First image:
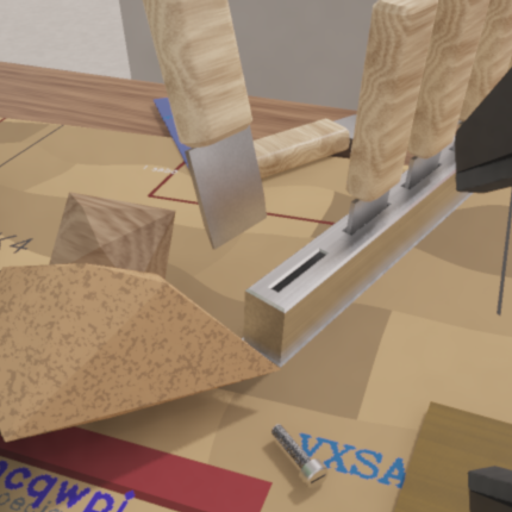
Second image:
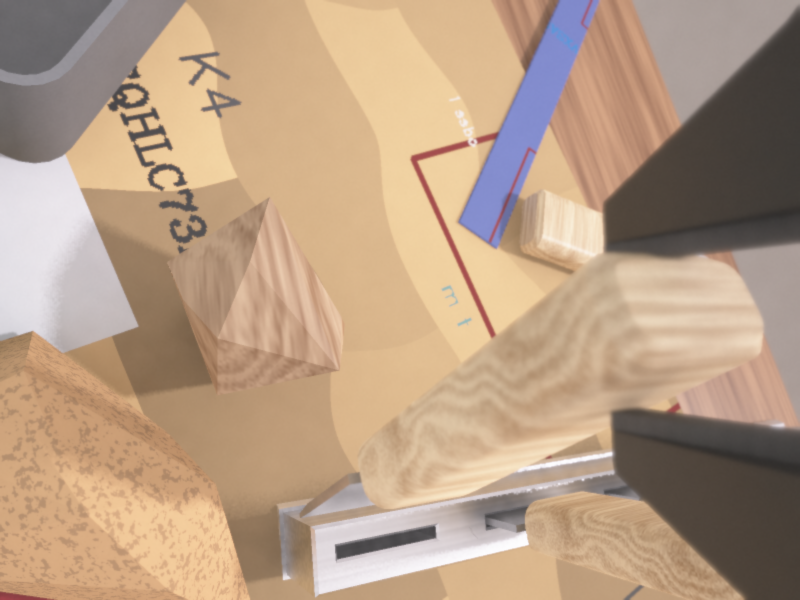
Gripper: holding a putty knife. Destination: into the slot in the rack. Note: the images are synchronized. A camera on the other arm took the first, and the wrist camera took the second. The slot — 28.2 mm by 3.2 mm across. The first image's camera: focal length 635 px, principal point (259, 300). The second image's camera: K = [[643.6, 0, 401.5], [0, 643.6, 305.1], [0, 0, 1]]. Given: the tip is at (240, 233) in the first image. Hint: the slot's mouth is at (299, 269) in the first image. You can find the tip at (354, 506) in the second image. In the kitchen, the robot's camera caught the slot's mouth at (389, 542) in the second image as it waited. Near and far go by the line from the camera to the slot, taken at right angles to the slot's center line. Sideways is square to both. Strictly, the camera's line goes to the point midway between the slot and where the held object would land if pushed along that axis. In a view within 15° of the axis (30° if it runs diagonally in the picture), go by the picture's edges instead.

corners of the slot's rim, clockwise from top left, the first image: (270, 287), (319, 249), (326, 253), (278, 291)
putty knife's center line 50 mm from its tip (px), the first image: (202, 72)
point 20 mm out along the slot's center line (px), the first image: (304, 220)
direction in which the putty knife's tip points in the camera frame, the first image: [0.20, 0.87, 0.45]
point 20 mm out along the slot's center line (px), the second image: (427, 558)
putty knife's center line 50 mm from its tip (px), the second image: (465, 438)
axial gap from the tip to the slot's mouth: 16.7 mm
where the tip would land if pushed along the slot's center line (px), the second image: (328, 496)
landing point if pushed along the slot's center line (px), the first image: (239, 273)
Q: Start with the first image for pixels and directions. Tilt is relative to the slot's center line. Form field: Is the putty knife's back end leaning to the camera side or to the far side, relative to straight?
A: The back end leans 13.3° to the far side.
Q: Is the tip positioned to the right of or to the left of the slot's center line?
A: left
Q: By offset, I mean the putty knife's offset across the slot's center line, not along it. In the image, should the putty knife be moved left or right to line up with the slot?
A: Right
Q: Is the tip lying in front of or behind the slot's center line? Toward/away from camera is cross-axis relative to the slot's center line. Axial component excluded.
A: in front
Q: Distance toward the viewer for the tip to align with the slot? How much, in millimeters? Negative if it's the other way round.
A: -4.5
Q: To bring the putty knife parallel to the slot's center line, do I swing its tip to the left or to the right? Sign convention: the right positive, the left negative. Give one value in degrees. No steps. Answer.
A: -14.8
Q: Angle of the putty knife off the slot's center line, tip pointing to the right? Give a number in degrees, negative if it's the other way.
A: +14.8
